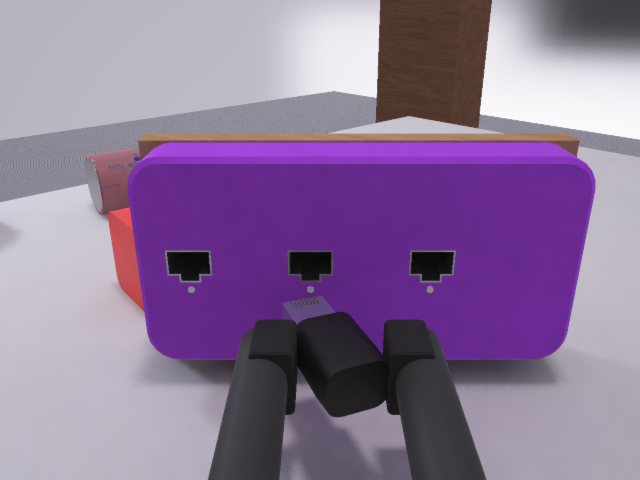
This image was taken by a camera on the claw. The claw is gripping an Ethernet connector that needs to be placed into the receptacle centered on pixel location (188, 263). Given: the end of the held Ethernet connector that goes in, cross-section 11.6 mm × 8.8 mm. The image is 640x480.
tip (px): [301, 308]
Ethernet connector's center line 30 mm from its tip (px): [345, 370]
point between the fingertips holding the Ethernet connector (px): [339, 349]
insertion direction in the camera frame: [0.00, -0.40, 0.92]
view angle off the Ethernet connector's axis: 36°
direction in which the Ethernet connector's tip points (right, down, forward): [-0.37, -0.39, 0.84]
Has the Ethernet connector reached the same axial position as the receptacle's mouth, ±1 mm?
no
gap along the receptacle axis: 8 mm
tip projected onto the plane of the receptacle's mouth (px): [302, 295]
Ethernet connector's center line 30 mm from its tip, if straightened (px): [297, 373]
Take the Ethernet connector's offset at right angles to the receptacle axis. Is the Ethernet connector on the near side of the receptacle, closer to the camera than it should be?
No
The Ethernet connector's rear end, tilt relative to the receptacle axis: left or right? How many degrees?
right, 21°
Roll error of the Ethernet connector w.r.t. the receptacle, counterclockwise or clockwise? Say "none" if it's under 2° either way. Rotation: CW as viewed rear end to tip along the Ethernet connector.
none
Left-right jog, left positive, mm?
34 mm
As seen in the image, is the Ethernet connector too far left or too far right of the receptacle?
Too far right
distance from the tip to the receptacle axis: 34 mm
